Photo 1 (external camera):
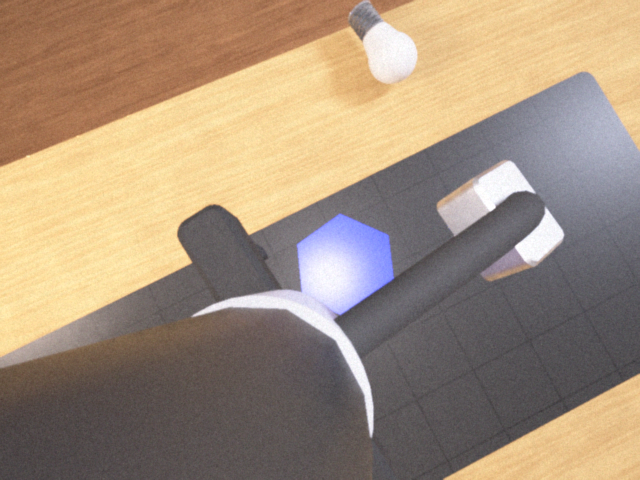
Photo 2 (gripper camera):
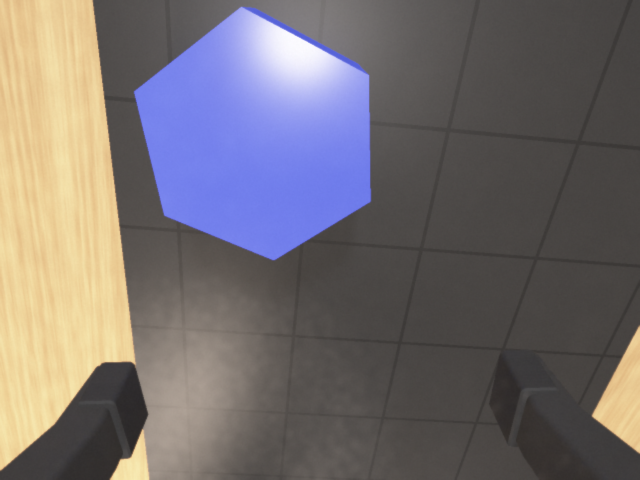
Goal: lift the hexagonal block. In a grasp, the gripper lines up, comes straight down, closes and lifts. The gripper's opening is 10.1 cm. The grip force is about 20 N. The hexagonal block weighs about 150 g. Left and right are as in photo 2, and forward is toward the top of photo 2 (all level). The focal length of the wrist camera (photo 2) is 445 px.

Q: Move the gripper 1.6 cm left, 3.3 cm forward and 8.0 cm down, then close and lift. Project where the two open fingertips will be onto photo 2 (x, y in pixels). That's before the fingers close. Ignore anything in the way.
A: (153, 184) and (397, 178)

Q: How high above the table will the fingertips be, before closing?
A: 0.7 cm

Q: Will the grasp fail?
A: No
